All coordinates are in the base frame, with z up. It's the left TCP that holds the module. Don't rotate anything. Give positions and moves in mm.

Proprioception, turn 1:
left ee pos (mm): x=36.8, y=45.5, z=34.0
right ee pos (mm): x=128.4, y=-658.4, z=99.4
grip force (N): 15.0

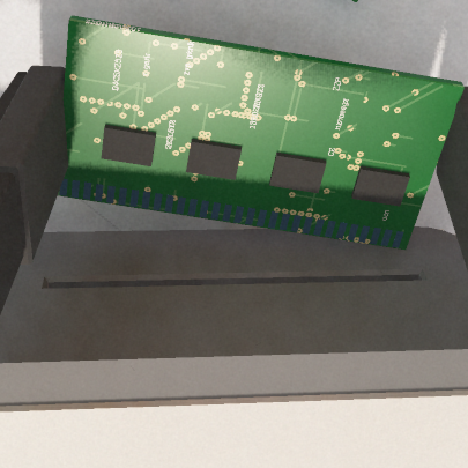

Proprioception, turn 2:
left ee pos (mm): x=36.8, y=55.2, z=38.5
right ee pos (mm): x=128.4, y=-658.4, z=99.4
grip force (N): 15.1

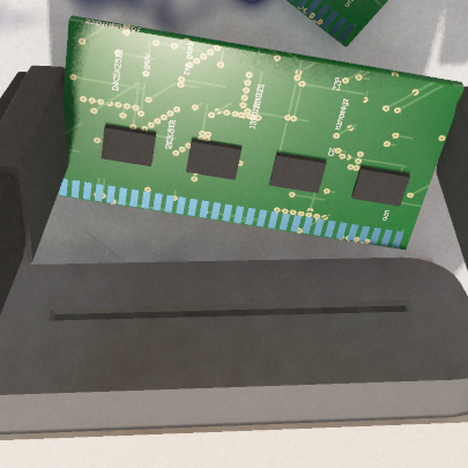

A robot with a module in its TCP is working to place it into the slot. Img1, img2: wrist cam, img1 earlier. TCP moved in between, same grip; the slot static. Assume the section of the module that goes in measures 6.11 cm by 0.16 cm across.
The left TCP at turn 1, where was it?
x=36.8, y=45.5, z=34.0
